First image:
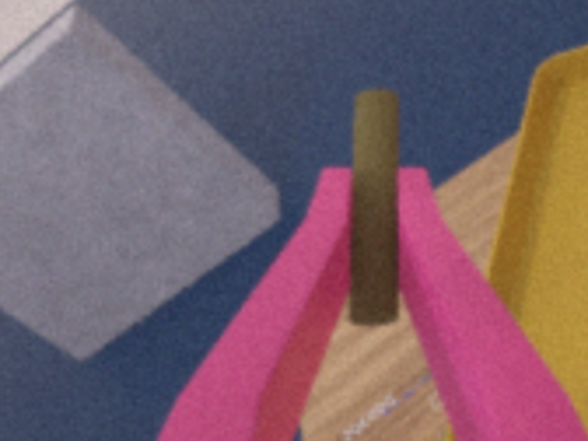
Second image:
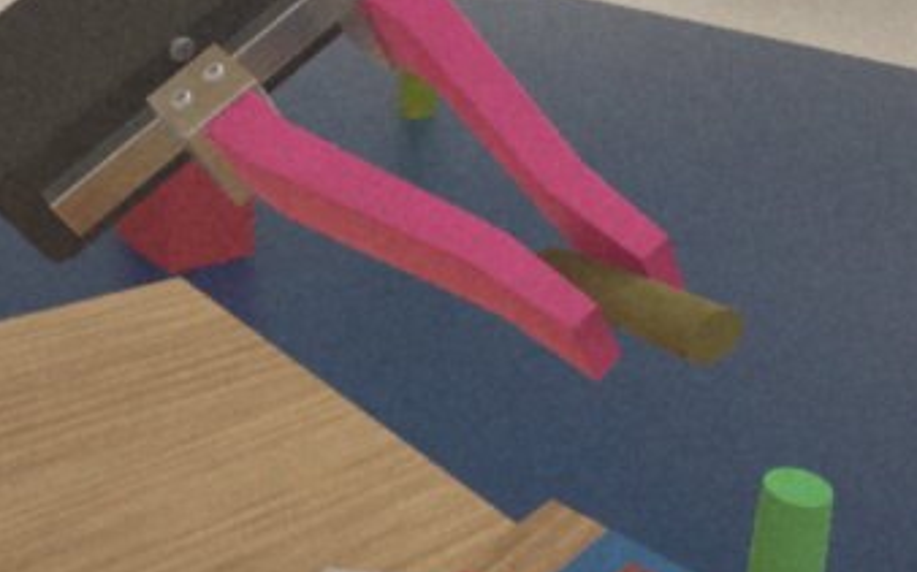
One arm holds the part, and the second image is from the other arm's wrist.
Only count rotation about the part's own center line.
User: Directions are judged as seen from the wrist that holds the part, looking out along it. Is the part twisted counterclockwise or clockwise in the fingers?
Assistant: counterclockwise
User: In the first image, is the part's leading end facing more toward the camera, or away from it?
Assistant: away
